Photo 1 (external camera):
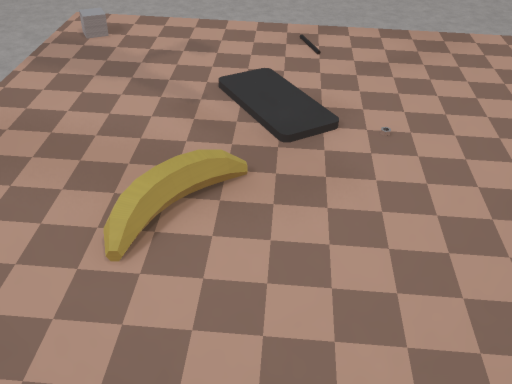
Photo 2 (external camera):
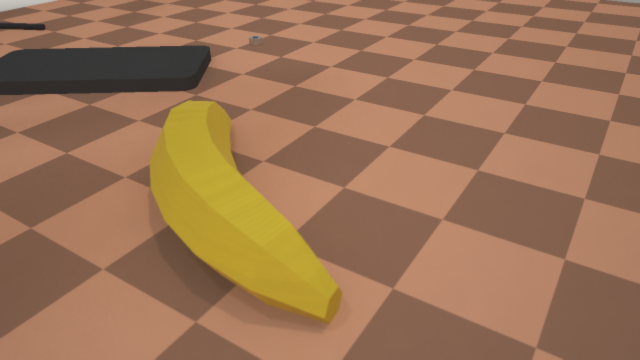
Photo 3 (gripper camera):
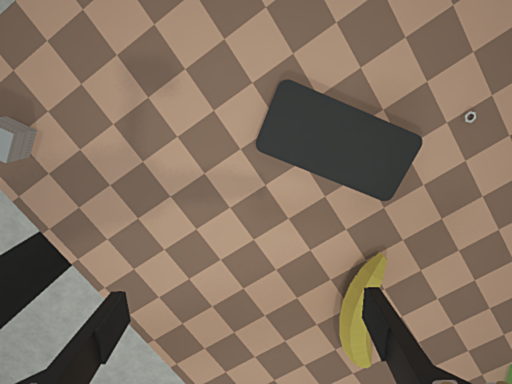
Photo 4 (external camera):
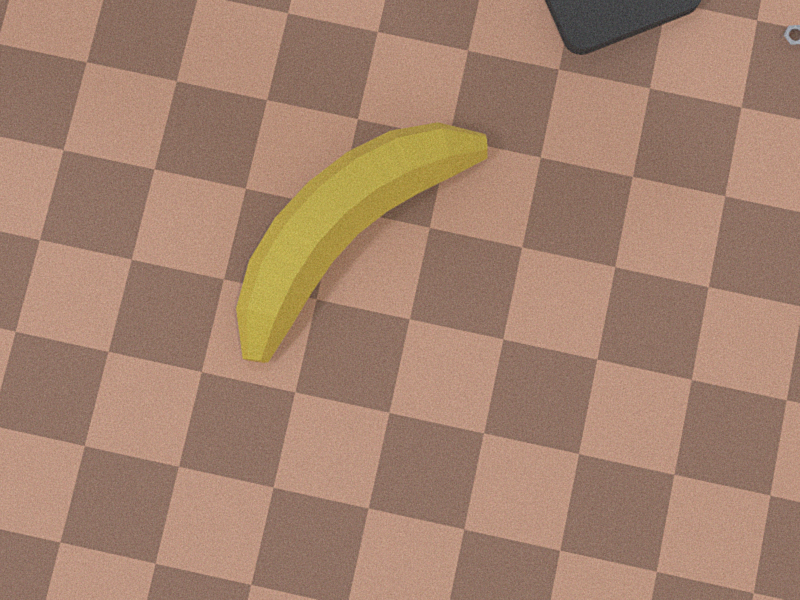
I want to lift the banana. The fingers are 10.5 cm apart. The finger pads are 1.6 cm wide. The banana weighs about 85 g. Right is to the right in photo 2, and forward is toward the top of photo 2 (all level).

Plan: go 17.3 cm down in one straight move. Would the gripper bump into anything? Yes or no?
No
